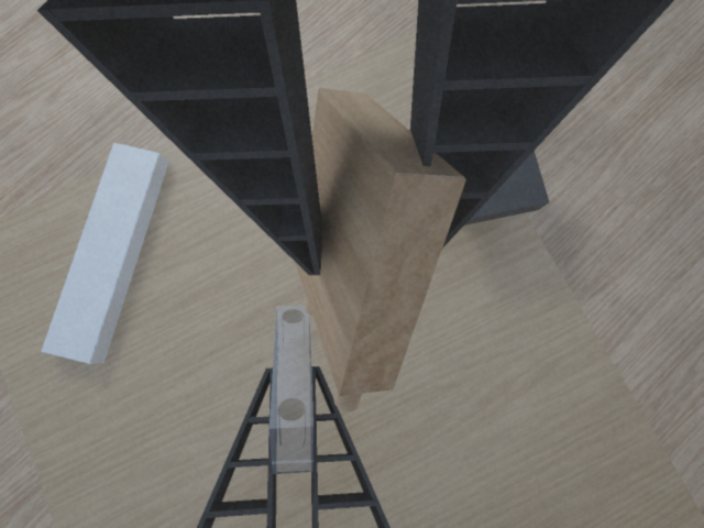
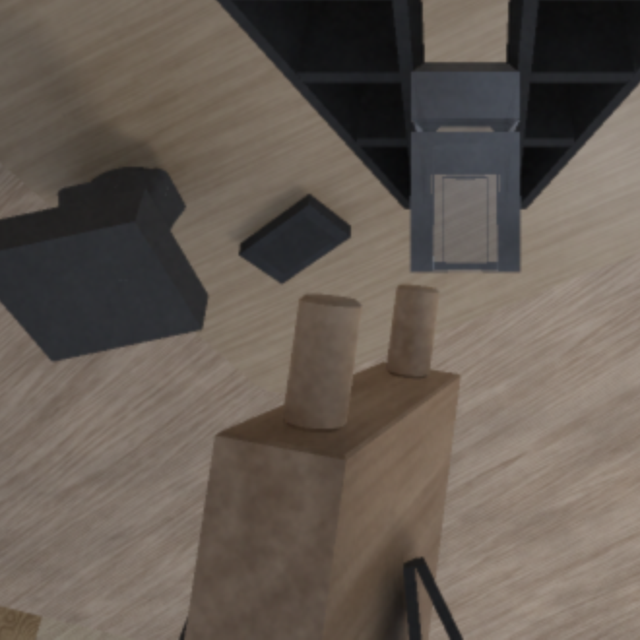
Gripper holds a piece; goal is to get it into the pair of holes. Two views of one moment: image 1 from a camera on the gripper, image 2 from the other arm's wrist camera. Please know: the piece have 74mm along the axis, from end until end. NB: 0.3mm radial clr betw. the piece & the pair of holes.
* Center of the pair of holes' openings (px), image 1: (292, 357)
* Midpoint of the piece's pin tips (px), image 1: (328, 351)
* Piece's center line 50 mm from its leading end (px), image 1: (358, 214)
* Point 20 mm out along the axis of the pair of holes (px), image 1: (291, 310)
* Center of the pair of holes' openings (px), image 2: (465, 266)
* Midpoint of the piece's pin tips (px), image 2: (382, 290)
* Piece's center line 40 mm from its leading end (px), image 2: (344, 582)
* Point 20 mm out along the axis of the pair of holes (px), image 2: (465, 408)
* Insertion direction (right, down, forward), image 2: [0.00, -1.00, 0.09]
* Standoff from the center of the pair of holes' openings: 3 mm
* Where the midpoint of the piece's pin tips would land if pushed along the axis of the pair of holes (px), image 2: (383, 266)
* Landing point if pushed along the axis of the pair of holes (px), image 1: (328, 359)
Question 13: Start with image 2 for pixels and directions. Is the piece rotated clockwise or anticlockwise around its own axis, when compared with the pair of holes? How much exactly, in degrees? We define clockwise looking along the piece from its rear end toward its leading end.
Anticlockwise, 11°
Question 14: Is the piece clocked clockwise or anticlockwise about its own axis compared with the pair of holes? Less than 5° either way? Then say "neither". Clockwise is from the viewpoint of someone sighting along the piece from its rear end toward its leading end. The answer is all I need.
Anticlockwise
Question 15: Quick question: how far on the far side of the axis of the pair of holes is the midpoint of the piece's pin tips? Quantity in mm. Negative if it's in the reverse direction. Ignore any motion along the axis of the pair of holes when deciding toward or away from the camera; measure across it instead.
-1
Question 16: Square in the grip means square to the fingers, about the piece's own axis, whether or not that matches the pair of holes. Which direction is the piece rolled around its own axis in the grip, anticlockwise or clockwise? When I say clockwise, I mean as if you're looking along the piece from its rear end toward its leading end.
Anticlockwise
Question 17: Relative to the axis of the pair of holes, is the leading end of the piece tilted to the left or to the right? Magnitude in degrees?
Right, 7°
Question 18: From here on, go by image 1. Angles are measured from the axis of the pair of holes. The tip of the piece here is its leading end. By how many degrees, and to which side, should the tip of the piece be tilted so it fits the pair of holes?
7° to the right
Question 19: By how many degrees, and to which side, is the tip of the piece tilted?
7° to the left
